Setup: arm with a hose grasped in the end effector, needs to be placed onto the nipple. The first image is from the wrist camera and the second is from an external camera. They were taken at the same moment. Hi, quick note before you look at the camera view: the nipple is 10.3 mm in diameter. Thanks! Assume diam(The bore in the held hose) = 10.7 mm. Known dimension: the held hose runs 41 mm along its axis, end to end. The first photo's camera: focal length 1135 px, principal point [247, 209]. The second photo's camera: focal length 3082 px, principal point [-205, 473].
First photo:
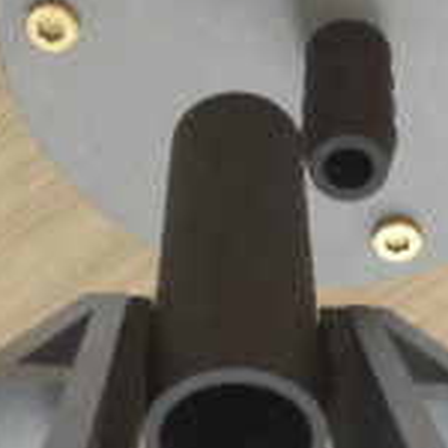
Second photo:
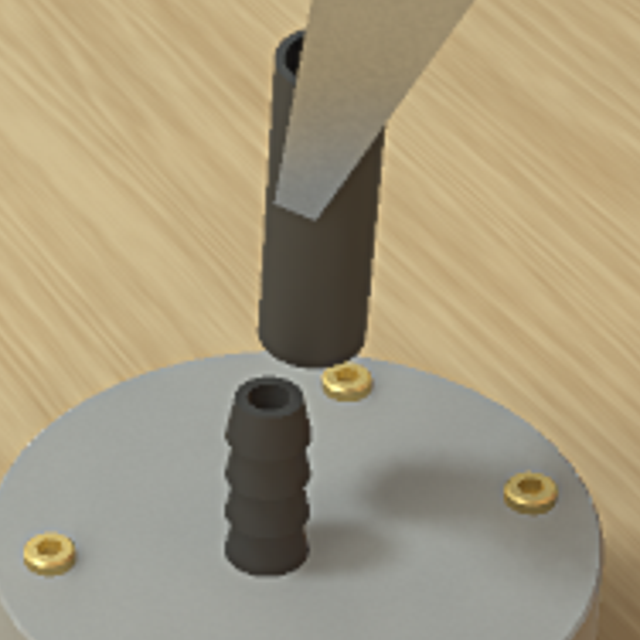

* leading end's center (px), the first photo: [236, 148]
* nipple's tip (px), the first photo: [348, 169]
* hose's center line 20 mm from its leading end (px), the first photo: [236, 266]
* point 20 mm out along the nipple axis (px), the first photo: [348, 296]
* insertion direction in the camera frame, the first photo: [0.07, -0.58, 0.81]
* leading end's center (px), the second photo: [311, 335]
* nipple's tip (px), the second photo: [269, 397]
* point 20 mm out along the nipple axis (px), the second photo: [271, 256]
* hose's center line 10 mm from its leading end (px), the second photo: [316, 270]
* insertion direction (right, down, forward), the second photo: [0.08, 0.78, 0.62]
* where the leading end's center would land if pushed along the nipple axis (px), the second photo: [311, 345]
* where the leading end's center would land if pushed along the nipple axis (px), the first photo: [237, 140]
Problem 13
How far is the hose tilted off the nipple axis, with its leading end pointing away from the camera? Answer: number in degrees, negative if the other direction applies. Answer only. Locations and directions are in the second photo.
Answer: 5
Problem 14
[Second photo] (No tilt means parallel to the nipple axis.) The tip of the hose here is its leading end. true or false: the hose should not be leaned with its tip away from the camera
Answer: true
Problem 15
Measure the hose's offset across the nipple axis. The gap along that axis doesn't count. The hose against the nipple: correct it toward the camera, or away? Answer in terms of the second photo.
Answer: toward the camera
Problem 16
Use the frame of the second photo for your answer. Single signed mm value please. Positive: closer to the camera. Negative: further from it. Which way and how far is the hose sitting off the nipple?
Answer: -10.4
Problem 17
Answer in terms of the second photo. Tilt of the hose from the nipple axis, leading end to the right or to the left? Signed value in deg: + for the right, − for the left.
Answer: -2
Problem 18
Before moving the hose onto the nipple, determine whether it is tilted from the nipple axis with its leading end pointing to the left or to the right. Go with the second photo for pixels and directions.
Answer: left
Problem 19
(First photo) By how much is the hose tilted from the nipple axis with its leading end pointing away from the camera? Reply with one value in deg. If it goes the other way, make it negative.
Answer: 3
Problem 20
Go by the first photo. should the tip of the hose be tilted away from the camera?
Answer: no
